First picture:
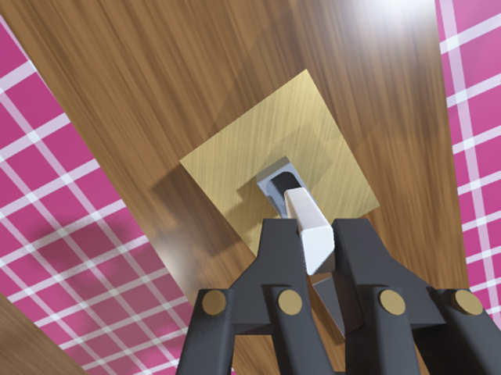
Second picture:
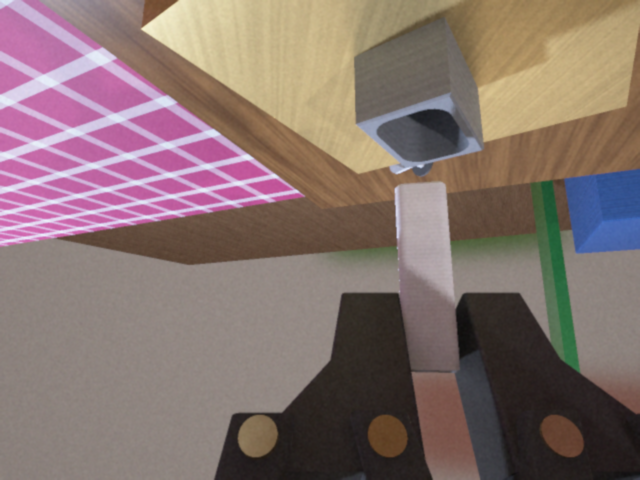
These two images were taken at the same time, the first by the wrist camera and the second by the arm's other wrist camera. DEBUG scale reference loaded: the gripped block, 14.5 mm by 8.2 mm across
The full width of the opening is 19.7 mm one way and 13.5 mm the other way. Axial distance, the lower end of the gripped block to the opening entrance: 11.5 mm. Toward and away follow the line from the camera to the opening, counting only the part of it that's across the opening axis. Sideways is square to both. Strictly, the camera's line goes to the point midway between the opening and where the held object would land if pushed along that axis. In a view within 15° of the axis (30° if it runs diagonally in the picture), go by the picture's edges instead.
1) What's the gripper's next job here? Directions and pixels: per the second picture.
Twist the gripped block 22.8° counterclockwise, as seen from its rear end. Then slide it straight in.
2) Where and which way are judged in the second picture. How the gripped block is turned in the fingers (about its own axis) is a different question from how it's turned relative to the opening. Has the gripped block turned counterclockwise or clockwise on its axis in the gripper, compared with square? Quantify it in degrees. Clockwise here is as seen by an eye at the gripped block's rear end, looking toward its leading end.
counterclockwise, 11.5°
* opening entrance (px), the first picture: (287, 194)
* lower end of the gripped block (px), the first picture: (296, 205)
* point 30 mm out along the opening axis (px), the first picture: (302, 229)
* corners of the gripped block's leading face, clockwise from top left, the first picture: (283, 190), (305, 186), (309, 220), (288, 223)
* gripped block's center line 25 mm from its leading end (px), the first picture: (314, 241)
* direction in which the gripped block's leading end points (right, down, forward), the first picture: [0.00, -0.33, 0.94]
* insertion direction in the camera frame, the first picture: [0.00, -0.33, 0.94]
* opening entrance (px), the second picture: (424, 139)
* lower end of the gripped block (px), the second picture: (418, 196)
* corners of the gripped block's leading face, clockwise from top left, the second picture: (394, 183), (446, 179), (438, 206), (395, 209)
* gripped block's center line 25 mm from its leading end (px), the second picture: (426, 337)
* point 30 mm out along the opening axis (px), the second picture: (434, 298)
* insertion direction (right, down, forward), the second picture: [0.00, -0.97, 0.22]
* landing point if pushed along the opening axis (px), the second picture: (414, 138)
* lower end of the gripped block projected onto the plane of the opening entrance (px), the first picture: (291, 194)
